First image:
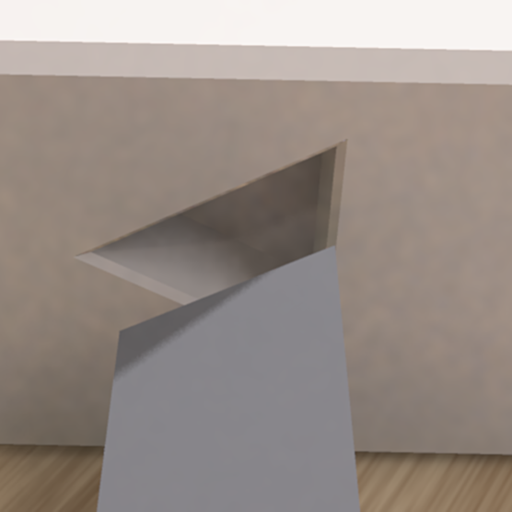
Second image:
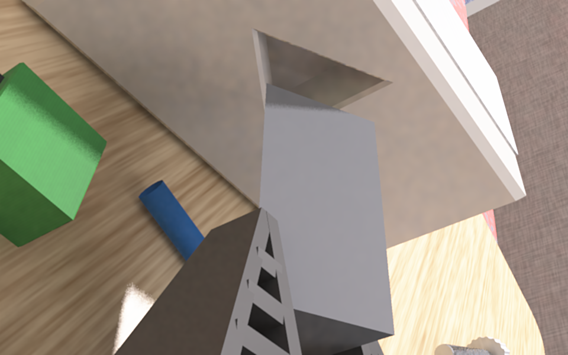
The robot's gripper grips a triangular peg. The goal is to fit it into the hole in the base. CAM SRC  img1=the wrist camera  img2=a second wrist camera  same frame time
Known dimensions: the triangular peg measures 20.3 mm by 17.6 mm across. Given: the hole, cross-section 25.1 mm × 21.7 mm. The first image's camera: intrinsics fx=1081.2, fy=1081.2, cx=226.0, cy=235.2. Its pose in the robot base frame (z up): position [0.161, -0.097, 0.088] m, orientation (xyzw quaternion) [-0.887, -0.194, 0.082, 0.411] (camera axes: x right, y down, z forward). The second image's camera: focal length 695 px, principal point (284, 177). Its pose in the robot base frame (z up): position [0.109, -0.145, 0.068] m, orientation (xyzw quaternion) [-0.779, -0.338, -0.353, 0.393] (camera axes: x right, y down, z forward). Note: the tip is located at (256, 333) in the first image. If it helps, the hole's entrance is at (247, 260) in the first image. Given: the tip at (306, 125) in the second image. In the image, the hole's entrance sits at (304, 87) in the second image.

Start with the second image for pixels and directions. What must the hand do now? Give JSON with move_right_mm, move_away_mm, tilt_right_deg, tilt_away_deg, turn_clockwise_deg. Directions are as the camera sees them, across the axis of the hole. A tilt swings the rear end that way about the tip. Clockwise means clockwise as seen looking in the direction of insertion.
{"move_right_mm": -0.3, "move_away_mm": -0.8, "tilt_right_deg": 0, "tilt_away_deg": 0, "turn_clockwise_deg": 0}
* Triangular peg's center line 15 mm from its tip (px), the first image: (258, 477)
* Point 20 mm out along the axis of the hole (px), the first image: (247, 432)
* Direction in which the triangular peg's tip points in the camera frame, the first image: [0.01, -0.65, 0.76]
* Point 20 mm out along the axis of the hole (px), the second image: (304, 168)
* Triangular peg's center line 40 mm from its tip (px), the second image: (306, 331)
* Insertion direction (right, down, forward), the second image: [0.02, -0.74, 0.67]
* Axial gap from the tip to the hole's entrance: 9.1 mm
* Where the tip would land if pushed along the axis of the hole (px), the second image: (306, 91)
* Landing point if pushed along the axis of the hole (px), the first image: (256, 262)
